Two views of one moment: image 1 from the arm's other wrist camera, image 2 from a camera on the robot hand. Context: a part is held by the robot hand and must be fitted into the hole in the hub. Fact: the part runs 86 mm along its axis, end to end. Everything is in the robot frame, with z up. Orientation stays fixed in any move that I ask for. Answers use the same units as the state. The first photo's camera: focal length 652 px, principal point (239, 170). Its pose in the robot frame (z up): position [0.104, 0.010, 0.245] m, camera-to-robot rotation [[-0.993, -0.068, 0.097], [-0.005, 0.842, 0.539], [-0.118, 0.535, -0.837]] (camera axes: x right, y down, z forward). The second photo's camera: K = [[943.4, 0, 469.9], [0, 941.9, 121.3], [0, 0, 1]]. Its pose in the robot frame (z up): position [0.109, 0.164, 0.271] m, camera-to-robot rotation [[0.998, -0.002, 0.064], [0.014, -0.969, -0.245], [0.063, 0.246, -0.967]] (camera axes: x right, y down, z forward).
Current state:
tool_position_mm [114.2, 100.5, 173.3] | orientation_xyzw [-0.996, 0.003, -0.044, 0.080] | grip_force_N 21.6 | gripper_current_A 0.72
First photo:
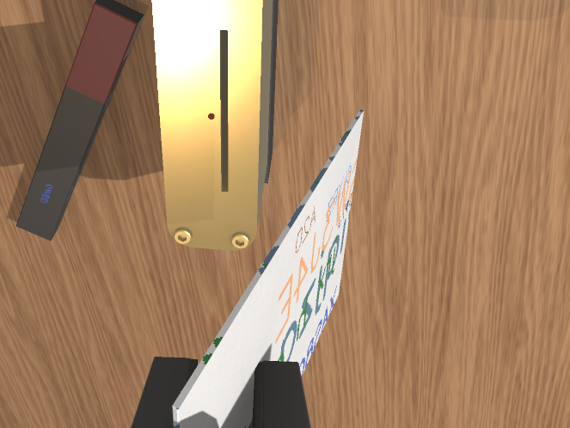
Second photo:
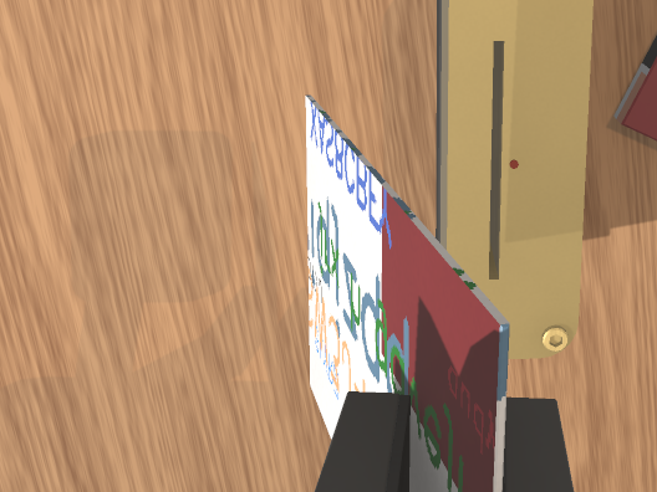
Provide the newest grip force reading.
21.6 N

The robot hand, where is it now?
[114.2, 100.5, 173.3]
